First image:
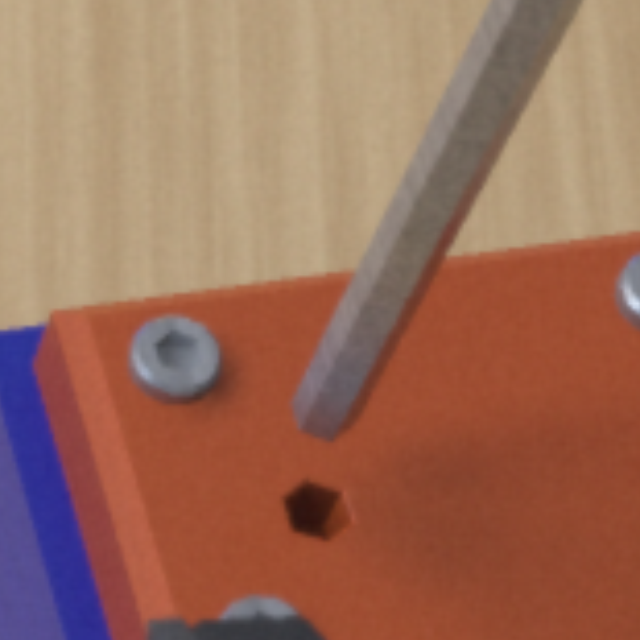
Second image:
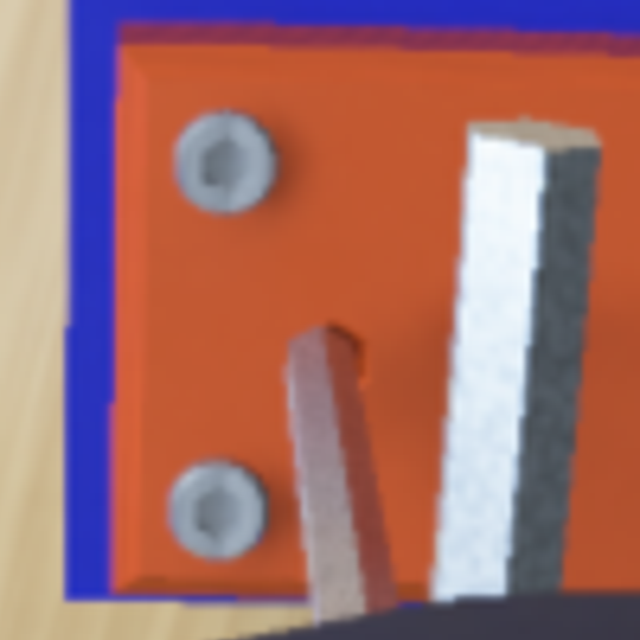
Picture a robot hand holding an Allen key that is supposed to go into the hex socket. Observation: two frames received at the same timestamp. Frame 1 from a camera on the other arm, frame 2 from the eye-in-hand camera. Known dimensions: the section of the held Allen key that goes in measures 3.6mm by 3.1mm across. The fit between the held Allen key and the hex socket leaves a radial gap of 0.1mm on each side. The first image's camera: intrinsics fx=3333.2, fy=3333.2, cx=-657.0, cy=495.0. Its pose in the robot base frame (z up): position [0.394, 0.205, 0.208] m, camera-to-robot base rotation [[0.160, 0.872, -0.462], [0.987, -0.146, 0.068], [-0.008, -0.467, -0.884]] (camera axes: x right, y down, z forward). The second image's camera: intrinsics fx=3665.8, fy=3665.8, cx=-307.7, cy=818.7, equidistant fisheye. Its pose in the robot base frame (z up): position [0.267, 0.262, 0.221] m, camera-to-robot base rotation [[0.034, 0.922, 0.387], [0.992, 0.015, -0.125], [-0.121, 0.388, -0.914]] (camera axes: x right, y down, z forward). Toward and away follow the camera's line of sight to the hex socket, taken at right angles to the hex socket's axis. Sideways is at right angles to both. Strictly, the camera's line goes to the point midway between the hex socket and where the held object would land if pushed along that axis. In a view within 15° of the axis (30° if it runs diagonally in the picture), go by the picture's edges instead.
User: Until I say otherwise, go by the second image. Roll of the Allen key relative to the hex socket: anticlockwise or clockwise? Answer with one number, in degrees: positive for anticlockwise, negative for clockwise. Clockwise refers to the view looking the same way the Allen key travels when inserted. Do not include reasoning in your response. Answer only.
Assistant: -2
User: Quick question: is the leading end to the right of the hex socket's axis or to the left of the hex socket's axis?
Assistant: left
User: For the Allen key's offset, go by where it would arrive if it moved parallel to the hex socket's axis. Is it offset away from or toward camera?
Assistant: Toward
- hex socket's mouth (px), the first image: (318, 510)
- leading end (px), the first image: (322, 415)
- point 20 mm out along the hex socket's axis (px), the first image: (417, 328)
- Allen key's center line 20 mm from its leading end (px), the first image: (424, 217)
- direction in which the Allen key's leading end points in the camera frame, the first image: [0.01, 0.47, 0.88]
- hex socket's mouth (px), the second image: (333, 361)
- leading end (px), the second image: (318, 359)
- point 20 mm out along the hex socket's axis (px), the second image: (352, 480)
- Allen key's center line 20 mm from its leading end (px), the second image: (337, 484)
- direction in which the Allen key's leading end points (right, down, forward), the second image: [0.12, -0.39, 0.91]
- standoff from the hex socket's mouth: 7 mm
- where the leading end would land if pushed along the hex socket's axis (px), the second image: (312, 319)
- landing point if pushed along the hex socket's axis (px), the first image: (289, 479)
